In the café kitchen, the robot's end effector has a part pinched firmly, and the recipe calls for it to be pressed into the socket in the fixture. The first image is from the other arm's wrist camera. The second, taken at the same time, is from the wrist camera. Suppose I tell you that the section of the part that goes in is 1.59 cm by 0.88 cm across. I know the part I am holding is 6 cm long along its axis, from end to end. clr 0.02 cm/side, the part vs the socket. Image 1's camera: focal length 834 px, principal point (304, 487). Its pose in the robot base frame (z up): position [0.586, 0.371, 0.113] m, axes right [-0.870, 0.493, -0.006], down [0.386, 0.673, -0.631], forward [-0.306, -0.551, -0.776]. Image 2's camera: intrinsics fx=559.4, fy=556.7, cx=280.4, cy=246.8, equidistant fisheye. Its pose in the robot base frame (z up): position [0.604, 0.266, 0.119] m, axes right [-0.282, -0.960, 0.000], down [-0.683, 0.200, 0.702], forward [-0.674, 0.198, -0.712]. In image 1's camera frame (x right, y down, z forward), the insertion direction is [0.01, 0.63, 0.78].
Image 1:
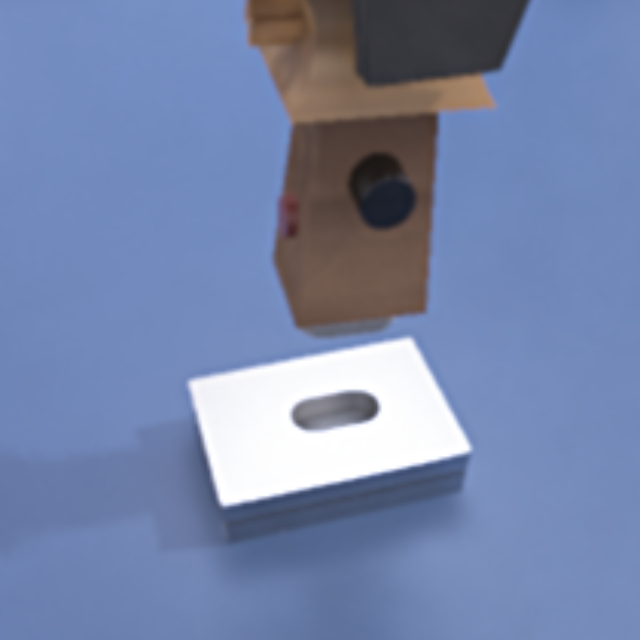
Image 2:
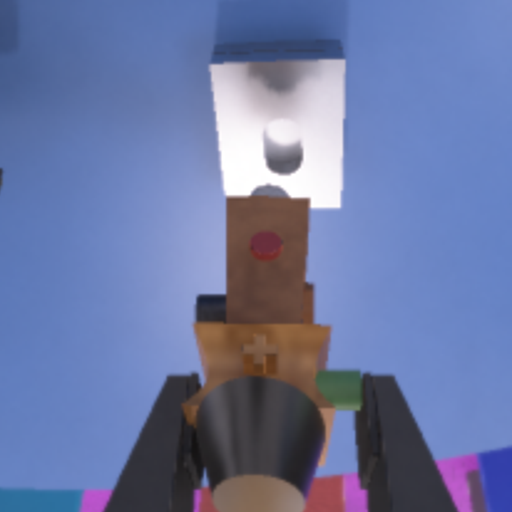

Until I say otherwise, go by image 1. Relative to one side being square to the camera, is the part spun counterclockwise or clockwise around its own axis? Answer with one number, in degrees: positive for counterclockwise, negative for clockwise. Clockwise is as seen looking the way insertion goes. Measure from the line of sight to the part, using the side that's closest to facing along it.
19

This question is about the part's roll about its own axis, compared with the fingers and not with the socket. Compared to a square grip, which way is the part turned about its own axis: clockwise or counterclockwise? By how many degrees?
0°

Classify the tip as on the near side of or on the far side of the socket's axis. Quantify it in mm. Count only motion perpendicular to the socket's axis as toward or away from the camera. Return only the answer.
Near side, 2.6 mm

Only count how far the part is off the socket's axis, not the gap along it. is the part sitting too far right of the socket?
yes

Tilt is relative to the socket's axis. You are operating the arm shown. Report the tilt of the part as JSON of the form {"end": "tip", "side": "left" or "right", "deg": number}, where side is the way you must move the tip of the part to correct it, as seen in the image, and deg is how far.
{"end": "tip", "side": "right", "deg": 3}

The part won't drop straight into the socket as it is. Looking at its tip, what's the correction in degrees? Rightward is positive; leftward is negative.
+3°
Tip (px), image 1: (344, 317)
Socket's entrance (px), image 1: (335, 410)
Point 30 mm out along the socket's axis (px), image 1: (340, 263)
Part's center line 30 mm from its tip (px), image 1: (364, 120)
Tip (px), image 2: (269, 211)
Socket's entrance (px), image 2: (282, 148)
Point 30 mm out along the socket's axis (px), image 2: (283, 236)
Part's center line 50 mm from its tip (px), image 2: (260, 444)
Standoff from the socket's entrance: 22.5 mm
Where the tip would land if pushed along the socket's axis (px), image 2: (271, 148)
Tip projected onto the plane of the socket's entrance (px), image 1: (340, 422)

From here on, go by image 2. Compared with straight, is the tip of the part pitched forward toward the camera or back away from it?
The tip is pitched forward toward the camera.
